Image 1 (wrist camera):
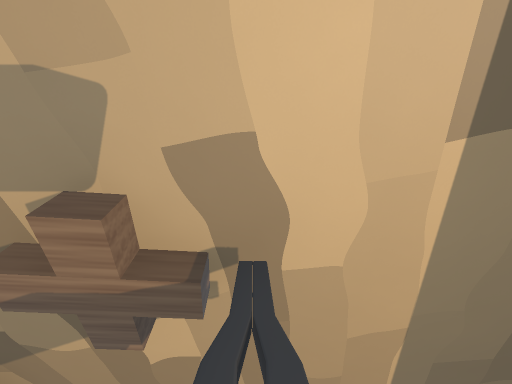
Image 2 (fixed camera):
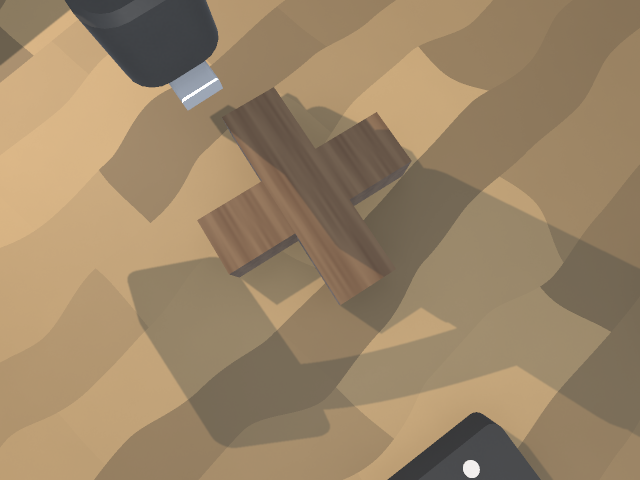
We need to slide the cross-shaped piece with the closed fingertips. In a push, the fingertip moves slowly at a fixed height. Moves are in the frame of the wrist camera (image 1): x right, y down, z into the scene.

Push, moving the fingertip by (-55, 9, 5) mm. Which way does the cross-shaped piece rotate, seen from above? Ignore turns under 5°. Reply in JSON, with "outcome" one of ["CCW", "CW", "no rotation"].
{"outcome": "no rotation"}

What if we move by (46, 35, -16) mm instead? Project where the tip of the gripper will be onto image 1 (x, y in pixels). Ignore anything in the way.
(359, 364)

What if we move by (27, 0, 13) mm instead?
(302, 261)
